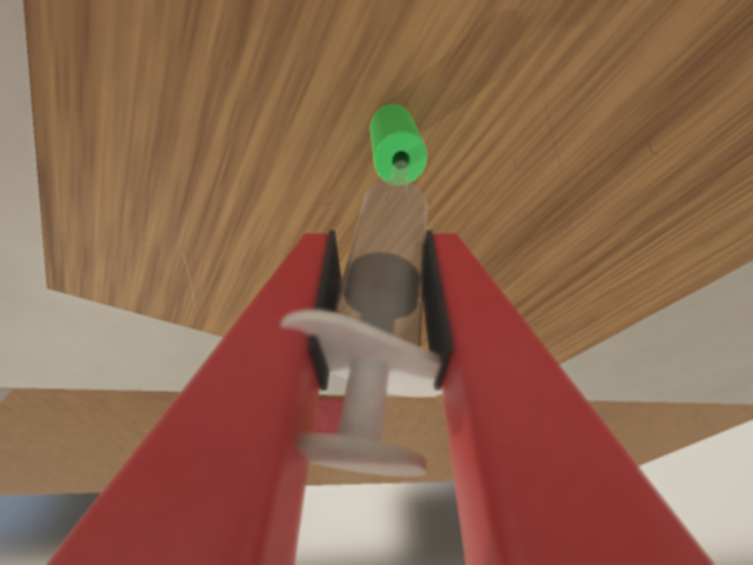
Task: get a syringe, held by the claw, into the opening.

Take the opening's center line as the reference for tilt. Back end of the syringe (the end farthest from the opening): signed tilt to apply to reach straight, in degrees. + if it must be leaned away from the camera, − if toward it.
-4°
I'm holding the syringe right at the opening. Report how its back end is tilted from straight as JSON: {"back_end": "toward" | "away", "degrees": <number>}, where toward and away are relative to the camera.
{"back_end": "away", "degrees": 4}
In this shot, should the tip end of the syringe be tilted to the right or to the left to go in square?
It should be tilted to the left.
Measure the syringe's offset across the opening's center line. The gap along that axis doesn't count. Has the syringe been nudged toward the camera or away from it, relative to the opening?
Away from it
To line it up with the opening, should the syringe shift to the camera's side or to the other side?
the camera's side
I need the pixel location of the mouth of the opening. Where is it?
[400, 160]
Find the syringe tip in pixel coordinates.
[401, 167]
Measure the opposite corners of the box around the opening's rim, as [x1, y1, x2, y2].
[391, 150, 410, 169]
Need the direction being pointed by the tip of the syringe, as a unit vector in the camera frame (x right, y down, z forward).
[0.13, -0.78, 0.61]
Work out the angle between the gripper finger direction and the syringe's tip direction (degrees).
9
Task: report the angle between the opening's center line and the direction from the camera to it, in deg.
23
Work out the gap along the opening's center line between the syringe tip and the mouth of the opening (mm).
1.4
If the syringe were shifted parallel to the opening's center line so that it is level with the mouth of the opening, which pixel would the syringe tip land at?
[400, 165]
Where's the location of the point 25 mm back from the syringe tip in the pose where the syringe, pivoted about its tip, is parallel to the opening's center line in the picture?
[413, 209]
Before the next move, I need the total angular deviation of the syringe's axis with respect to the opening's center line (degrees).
14
